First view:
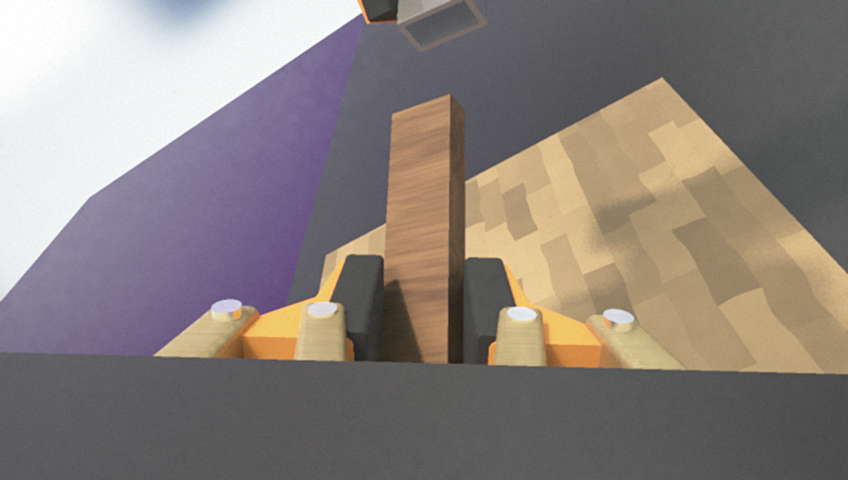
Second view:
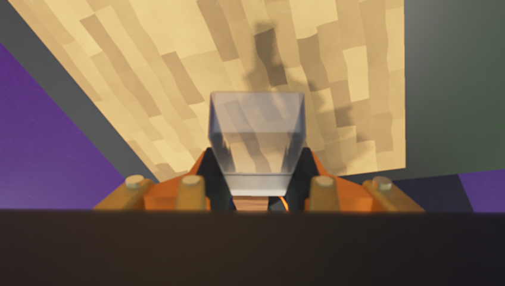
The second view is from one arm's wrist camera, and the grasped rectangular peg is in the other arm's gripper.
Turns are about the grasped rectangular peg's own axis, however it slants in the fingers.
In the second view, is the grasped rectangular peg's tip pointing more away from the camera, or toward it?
Toward
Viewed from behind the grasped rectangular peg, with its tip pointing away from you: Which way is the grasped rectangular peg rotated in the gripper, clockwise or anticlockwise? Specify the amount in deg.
Anticlockwise, 32°
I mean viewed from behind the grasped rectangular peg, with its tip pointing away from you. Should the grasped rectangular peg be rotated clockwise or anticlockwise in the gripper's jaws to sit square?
Clockwise
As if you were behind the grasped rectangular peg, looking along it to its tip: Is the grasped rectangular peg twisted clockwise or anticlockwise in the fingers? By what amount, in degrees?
Anticlockwise, 32°
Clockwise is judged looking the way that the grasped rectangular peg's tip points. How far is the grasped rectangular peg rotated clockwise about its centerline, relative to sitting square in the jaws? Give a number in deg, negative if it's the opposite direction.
-32
